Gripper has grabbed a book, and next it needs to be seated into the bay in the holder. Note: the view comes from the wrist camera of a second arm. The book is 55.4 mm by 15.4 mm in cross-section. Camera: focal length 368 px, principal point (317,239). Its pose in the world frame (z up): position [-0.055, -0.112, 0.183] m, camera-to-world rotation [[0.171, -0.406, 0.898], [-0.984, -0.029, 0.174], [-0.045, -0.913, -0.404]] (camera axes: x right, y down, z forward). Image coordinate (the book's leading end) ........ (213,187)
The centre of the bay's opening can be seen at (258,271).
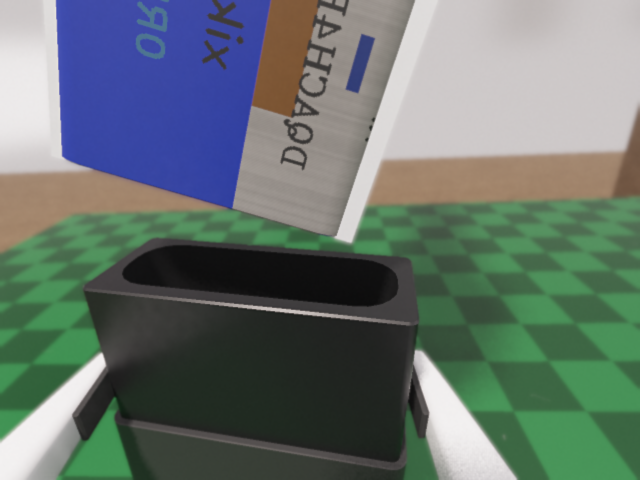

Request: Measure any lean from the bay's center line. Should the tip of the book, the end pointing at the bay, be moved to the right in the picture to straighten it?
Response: Yes
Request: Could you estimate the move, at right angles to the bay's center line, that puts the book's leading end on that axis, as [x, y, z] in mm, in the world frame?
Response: [2.1, -7.0, -0.3]
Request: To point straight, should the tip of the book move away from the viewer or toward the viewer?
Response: toward
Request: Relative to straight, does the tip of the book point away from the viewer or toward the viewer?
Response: away
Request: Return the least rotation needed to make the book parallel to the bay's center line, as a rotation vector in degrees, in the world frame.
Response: [-15, 0, 0]
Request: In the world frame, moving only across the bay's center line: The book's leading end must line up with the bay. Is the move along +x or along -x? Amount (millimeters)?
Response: +x, 2.1 mm
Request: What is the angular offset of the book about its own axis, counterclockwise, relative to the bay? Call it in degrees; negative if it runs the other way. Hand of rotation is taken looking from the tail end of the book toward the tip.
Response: +5.1
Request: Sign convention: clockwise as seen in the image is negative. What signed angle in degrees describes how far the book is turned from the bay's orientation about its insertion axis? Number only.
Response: 5.1
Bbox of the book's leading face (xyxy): [61, 144, 350, 236]
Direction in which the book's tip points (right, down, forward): [-0.27, 0.86, 0.44]
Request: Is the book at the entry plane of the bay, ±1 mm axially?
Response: No
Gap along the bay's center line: 18.8 mm
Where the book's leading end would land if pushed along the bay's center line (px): (223,272)
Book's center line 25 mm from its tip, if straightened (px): (196,40)
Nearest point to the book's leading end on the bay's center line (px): (252,186)
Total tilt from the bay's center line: 15.4°
